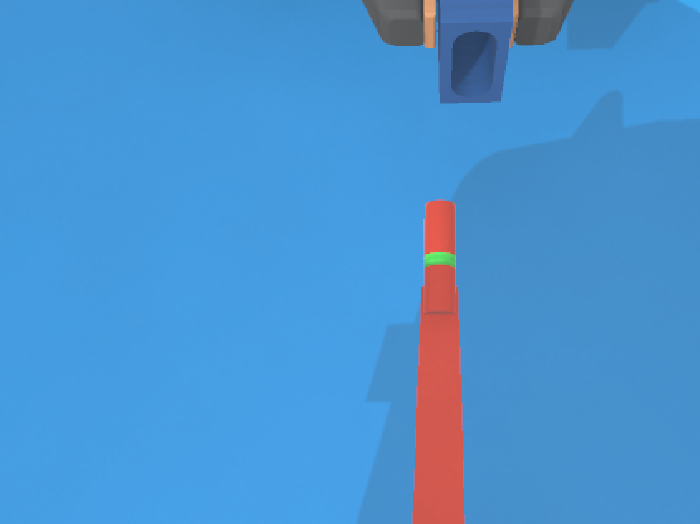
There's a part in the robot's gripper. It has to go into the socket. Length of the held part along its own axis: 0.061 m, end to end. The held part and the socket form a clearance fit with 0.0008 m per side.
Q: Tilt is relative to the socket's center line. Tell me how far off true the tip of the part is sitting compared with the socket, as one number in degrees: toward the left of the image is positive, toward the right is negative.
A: -2°
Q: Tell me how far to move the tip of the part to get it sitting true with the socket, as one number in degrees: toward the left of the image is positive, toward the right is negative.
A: 2°
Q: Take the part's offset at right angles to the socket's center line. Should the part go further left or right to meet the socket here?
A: right
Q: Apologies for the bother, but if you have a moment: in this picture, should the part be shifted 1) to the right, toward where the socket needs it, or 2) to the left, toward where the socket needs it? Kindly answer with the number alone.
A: 1
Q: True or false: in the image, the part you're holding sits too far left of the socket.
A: True
